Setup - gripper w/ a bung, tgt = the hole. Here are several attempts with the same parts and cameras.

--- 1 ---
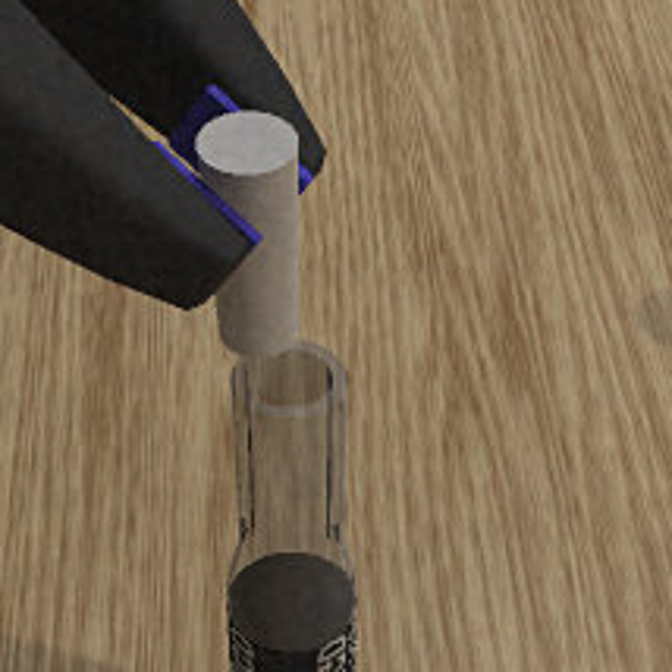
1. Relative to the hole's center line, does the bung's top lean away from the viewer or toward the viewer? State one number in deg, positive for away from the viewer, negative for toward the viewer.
-3.0
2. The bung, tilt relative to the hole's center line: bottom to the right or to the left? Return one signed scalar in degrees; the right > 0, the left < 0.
1.1
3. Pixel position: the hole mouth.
[289, 377]
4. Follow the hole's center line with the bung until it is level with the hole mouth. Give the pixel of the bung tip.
[259, 364]

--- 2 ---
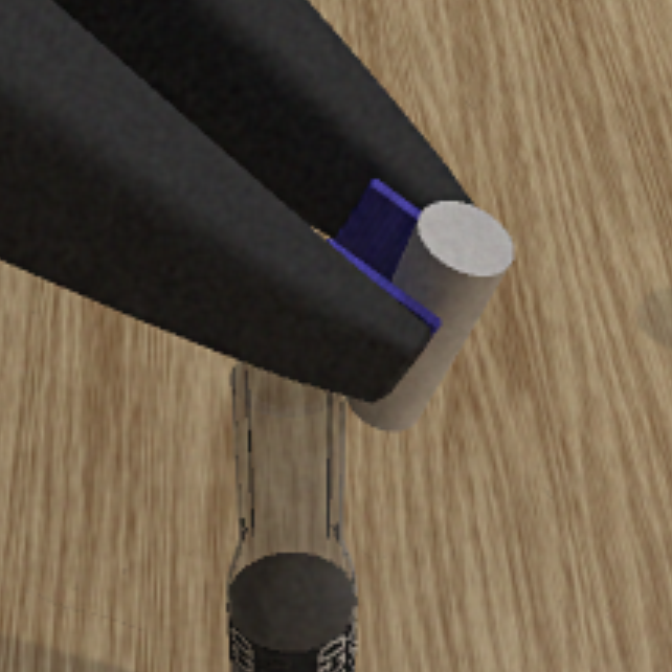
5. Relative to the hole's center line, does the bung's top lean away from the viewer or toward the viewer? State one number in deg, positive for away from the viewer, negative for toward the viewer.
-5.6
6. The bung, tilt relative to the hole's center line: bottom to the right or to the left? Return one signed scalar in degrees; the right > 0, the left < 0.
-16.7
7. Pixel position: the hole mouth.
[289, 377]
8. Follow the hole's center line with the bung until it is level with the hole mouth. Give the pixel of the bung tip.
[383, 409]

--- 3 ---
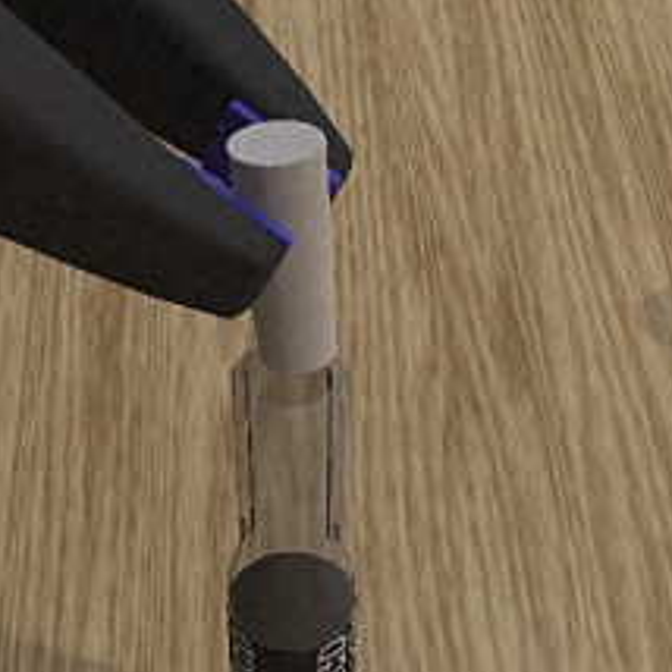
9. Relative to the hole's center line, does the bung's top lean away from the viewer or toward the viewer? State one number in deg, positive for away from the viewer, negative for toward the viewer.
7.9
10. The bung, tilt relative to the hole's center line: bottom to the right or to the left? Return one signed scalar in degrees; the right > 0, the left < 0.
4.6
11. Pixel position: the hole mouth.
[289, 377]
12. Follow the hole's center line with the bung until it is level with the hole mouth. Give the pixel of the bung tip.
[298, 369]

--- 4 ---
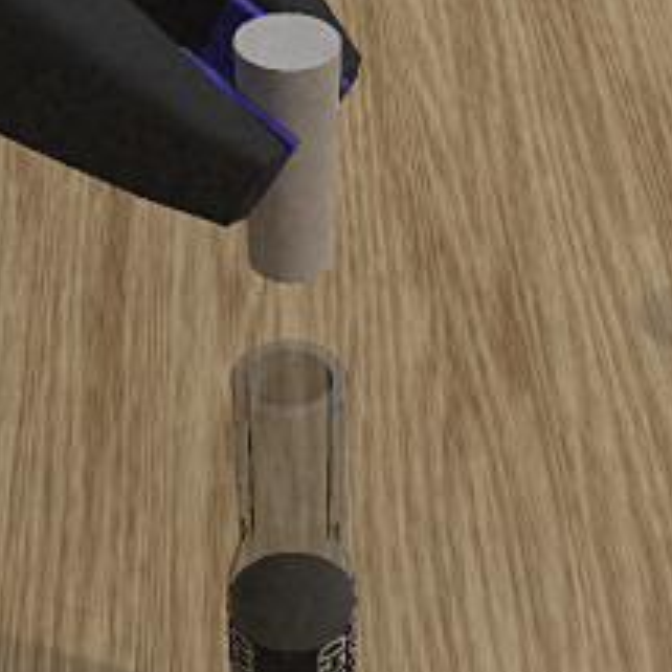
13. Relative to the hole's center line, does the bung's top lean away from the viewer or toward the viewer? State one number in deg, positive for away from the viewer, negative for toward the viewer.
0.0
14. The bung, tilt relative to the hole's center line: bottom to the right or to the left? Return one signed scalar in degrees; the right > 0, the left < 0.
0.0
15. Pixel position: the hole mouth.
[289, 377]
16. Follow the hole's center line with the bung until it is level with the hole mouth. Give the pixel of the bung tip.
[291, 367]

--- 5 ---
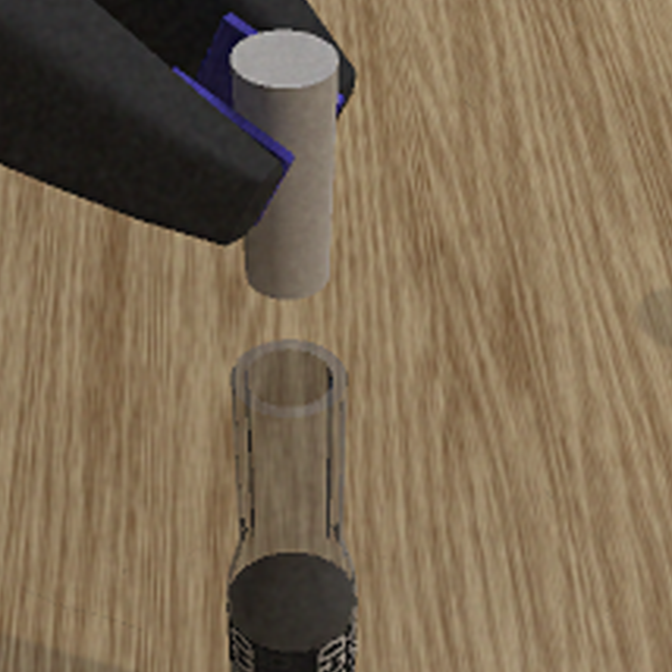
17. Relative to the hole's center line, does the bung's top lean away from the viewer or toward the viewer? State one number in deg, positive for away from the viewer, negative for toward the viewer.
0.0
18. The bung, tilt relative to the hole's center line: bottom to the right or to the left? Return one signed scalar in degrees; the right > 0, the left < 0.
0.0
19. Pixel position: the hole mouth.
[289, 377]
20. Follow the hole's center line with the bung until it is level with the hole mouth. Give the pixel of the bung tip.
[289, 377]

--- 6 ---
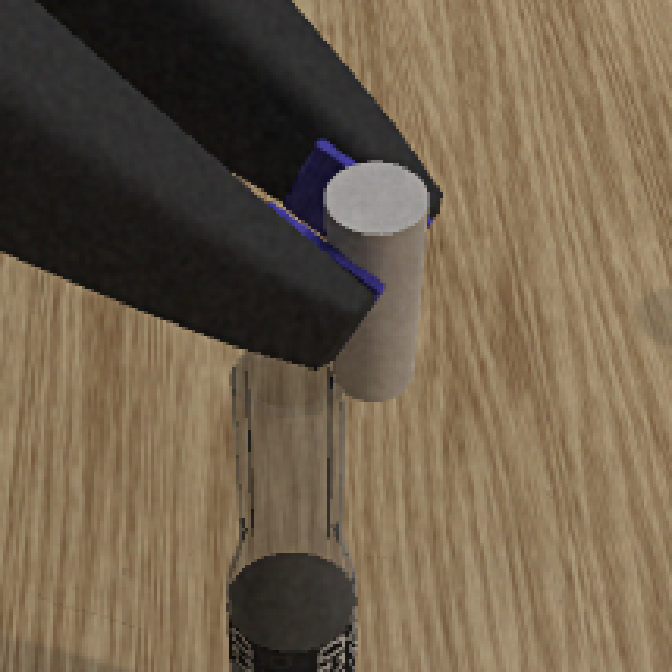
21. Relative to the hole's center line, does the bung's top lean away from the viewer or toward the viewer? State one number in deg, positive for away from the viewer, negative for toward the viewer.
-6.9
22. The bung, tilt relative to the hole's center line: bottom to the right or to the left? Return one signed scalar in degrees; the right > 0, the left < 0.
1.0
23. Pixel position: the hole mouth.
[289, 377]
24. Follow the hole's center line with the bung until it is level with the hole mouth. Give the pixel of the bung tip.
[372, 400]
